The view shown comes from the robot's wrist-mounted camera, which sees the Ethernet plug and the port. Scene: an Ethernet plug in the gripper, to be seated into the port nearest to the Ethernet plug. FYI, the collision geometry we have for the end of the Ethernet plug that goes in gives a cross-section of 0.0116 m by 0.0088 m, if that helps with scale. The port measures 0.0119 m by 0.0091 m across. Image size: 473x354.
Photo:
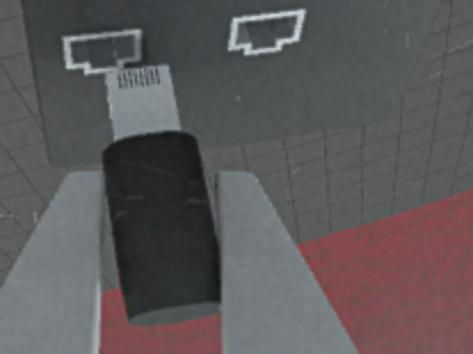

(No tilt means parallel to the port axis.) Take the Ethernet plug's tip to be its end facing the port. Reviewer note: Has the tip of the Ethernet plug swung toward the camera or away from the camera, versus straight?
The tip has swung 8° toward the camera.
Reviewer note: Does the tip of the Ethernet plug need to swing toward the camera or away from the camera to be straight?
The tip needs to swing 8° away from the camera.
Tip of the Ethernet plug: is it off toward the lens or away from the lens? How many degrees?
Toward the lens, 8°
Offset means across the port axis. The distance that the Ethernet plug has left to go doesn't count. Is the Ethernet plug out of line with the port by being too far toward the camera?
No
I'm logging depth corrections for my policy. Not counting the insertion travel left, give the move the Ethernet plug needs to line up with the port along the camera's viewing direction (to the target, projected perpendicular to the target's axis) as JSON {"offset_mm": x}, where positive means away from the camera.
{"offset_mm": -5.4}
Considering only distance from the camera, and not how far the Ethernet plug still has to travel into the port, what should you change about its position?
Move it closer to the camera
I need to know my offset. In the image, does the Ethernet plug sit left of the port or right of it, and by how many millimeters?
Right of it, 5.4 mm
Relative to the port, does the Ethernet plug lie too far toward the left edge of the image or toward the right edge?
It lies too far toward the right edge.
